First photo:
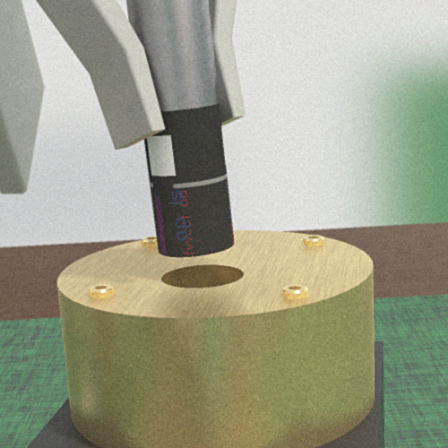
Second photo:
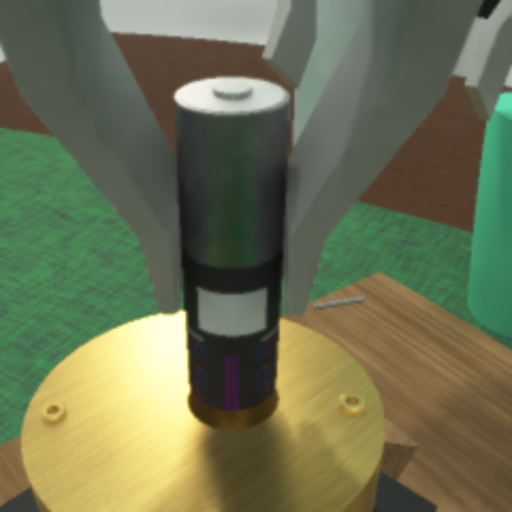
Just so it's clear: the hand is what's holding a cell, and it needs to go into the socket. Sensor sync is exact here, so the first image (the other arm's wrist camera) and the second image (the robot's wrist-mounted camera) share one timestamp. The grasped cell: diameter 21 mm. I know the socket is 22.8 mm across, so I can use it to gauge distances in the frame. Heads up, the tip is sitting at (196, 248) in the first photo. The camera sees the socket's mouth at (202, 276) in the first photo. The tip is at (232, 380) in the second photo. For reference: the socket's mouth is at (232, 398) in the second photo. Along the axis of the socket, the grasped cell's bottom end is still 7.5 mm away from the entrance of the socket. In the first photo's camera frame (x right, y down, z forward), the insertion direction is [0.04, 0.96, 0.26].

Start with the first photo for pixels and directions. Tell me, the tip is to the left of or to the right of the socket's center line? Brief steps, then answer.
Tip at (196, 248), socket at (202, 276)
Gap along the axis ≈ 7.5 mm
Pushed straight in, it lands at (198, 274)
Its miss has a component of 4.3 px to the left
Scale that way ≈ 3.64 px/mm
Offset = 4.3 / 3.64 = 1.2 mm
=> left
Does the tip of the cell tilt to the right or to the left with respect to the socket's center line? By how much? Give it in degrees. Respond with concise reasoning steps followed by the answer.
Tip at (196, 248)
50 mm back along its center line: (174, 63)
If it were straight, that would be at (184, 62)
The difference has a component of 10.3 px to the left
At about 3.84 px/mm, that's 10.3 / 3.84 = 2.7 mm
Its back end leans asin(2.7 / 50) = 3° that way, so its tip points to the right
=> 3 deg right
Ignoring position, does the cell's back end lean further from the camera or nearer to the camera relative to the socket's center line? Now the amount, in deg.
1 deg further
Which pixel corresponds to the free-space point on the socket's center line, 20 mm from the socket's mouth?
(198, 204)
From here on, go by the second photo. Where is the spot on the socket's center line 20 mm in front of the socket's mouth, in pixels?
(230, 332)
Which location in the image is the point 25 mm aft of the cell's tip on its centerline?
(232, 294)
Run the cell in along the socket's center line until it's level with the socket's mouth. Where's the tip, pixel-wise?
(233, 403)
